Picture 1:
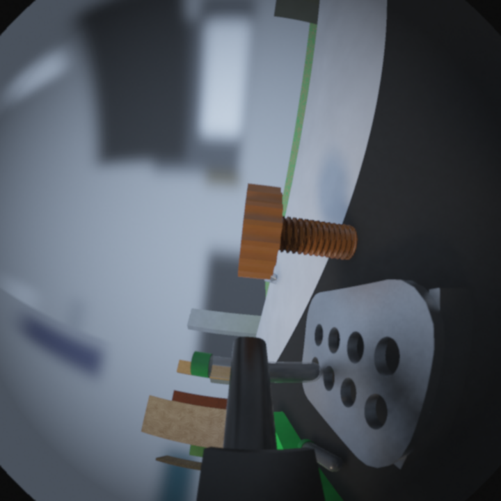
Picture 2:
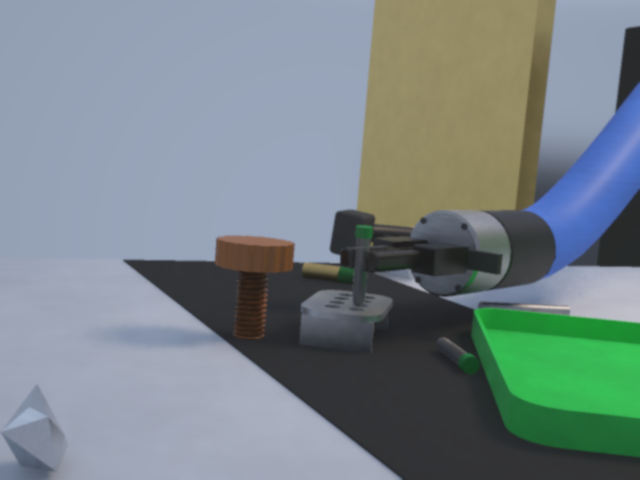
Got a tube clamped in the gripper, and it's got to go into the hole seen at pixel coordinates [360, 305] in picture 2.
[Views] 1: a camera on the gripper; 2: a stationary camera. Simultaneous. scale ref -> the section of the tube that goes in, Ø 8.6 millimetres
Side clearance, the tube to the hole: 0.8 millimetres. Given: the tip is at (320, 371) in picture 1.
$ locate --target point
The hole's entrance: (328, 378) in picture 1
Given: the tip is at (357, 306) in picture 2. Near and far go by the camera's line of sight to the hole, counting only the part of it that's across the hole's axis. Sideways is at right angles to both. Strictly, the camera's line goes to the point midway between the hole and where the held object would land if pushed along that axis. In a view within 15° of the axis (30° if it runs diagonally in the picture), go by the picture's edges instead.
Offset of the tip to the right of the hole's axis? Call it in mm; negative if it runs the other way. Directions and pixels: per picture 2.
-1.5

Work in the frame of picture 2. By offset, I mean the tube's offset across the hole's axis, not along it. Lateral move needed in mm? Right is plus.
1.5 mm

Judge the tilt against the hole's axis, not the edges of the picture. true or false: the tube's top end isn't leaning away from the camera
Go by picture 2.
true

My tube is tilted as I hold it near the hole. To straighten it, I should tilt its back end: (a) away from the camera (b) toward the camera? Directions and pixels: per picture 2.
a

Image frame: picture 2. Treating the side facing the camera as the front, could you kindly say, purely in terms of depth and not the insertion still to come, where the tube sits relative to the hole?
In front of it

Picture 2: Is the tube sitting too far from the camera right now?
No

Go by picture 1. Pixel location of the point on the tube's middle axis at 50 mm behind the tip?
(196, 363)

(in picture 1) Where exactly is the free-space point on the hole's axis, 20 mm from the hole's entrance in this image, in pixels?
(276, 380)

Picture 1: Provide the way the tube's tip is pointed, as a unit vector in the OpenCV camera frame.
[1.00, 0.09, -0.02]

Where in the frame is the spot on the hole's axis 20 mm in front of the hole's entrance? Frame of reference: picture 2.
(363, 274)

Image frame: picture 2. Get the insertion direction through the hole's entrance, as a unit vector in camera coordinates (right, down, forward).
[-0.08, 0.99, 0.11]

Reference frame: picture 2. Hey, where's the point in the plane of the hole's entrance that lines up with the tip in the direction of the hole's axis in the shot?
(357, 307)

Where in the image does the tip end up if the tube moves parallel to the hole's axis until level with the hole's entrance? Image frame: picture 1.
(321, 371)

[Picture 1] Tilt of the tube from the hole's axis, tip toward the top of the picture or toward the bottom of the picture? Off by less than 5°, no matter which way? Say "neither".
neither

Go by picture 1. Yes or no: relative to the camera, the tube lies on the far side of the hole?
Yes

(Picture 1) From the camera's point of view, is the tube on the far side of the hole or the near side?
The far side
